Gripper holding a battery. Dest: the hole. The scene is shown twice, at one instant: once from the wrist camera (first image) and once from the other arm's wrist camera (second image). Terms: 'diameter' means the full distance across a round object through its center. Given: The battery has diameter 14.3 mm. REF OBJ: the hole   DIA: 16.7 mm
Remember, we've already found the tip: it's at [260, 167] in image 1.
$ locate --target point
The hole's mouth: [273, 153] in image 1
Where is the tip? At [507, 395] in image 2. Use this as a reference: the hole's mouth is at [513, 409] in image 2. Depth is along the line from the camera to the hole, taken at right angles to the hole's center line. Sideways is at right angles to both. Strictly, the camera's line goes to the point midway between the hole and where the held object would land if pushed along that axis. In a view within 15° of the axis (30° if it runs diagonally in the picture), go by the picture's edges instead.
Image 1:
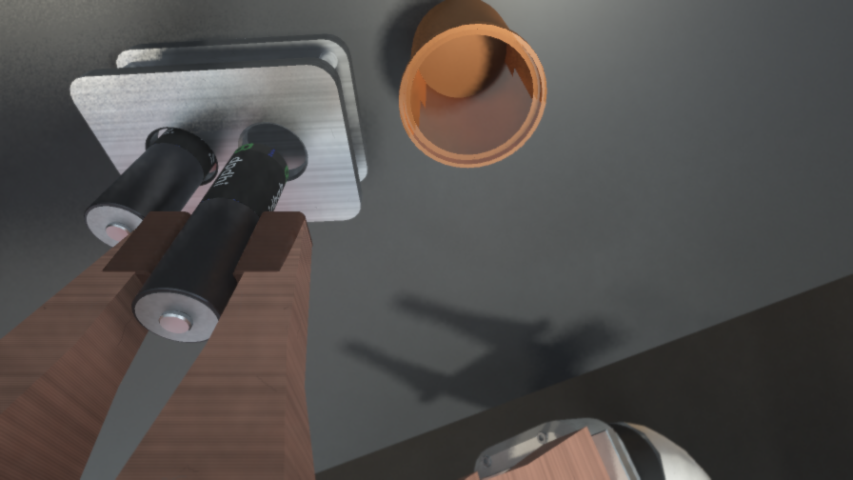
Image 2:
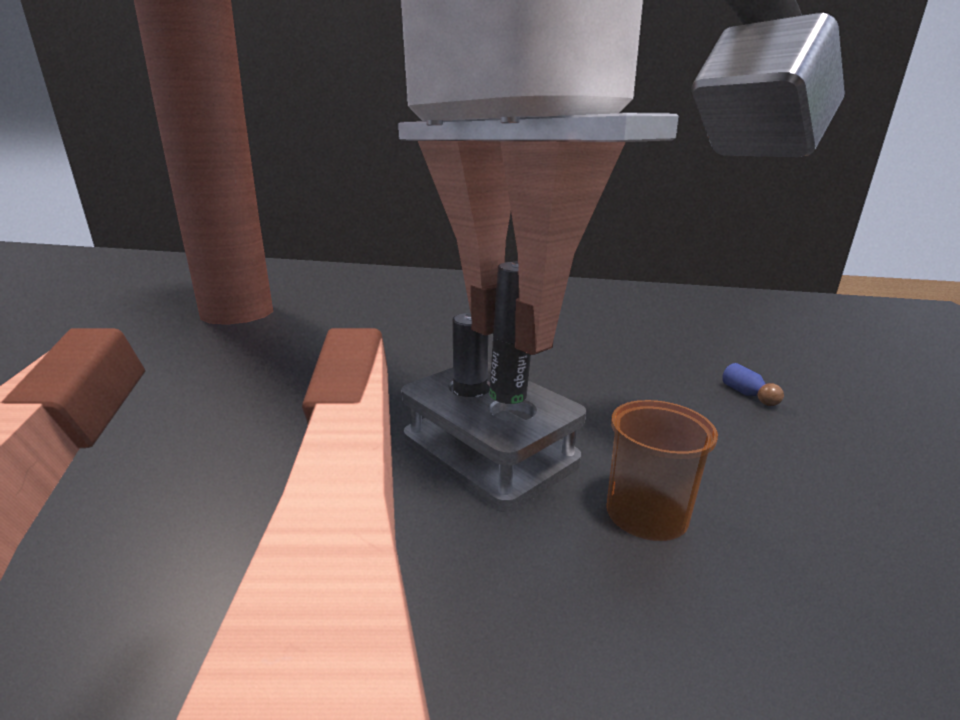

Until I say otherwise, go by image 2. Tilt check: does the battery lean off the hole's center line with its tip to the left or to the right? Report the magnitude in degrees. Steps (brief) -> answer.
Tip at [507, 395]
30 mm back along its center line: [513, 321]
If it were straight, that would be at [510, 321]
The difference has a component of 3.1 px to the right
At about 2.8 px/mm, that's 3.1 / 2.8 = 1.1 mm
Its tail end leans asin(1.1 / 30) = 2° that way, so its tip points to the left
Answer: 2 degrees left
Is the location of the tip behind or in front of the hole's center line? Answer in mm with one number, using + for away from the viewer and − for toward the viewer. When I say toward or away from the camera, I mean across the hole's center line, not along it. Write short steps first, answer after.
Image 2: tip at [507, 395], hole at [513, 409]
Image 1: tip at [260, 167], hole at [273, 153]
Let g be the gap along the axis, d the offset away from image 2's camera, and s the offset to the right in image 2
s ≈ -2.2 mm
In image 2 it looks 5.0 mm out along the axis: 0.87 g + 0.5 d = 5.0
In image 1 it looks -1.1 mm across the axis (right is positive): -0.99 d + 0.14 s = -1.1
Solving: g = 5.3 mm, d = 0.8 mm
Answer: 0.8
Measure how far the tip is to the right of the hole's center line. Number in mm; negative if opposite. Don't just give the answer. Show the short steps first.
Tip at [507, 395], hole at [513, 409]
Gap along the axis ≈ 5.3 mm
Pushed straight in, it lands at [507, 407]
Its miss has a component of 5.8 px to the left
Scale that way ≈ 2.6 px/mm
Offset = 5.8 / 2.6 = 2.2 mm
Answer: -2.2
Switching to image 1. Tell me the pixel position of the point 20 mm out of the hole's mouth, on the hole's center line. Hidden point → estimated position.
[250, 197]
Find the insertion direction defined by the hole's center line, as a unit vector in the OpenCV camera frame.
[-0.02, -0.66, 0.75]
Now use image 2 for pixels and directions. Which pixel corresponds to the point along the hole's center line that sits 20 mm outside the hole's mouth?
[515, 361]
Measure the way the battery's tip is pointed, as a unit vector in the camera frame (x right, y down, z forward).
[-0.05, 0.91, 0.41]
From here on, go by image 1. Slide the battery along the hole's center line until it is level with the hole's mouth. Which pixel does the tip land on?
[266, 157]
